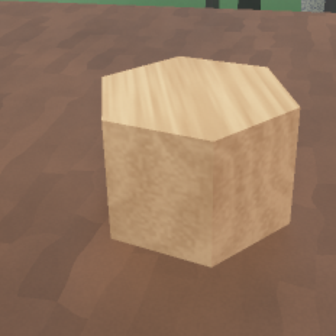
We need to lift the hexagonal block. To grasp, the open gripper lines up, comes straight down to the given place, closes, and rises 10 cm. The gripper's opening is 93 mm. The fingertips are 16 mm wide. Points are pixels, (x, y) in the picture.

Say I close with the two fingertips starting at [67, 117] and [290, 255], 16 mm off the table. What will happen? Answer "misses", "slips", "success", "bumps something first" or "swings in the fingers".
success
